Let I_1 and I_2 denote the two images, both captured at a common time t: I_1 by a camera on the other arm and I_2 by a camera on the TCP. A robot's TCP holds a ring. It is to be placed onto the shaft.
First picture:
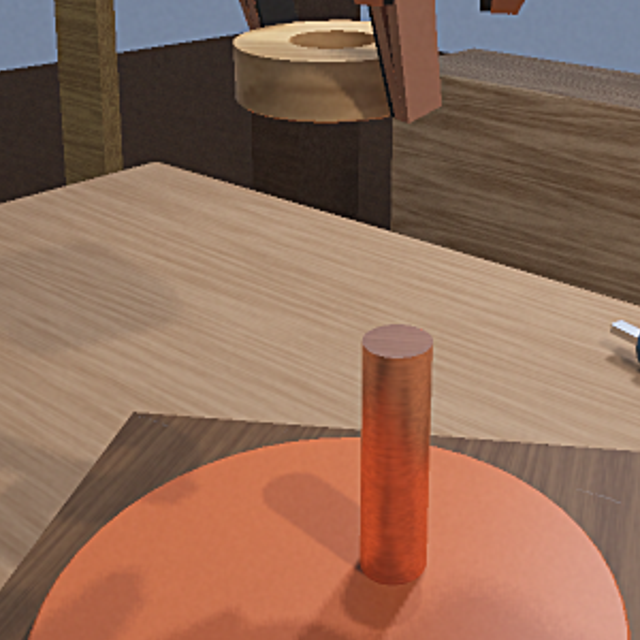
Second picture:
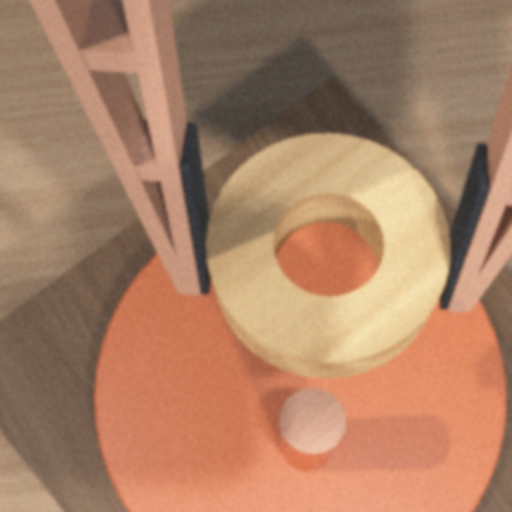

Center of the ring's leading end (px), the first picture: [335, 94]
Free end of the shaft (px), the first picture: [397, 340]
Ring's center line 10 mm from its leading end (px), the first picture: [334, 45]
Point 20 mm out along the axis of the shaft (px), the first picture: [399, 258]
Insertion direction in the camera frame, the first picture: [-0.03, 0.97, 0.24]
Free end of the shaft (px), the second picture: [312, 420]
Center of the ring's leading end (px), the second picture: [326, 269]
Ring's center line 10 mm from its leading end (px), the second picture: [328, 246]
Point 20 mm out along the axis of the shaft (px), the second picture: [315, 407]
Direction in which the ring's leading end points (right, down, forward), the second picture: [-0.05, 0.23, 0.97]
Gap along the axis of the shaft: 59.7 mm
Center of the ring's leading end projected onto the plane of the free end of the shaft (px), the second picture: [314, 348]
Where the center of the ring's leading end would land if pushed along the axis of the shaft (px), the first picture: [334, 366]
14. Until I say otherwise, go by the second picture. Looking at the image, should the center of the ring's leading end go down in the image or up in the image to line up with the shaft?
Down
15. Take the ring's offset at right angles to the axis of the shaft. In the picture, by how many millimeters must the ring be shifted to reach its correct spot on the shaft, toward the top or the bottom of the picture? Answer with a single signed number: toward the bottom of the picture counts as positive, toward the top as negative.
+17.8 mm
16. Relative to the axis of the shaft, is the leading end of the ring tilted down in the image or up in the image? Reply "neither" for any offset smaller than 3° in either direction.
neither
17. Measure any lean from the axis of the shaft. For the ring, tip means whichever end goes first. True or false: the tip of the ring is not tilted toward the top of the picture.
True
